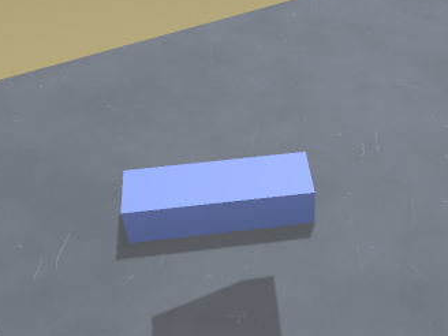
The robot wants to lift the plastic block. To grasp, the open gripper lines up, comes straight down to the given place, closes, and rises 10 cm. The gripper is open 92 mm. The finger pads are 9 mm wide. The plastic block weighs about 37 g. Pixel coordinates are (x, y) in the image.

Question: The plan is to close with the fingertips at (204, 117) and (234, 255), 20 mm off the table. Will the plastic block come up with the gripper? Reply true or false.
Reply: false
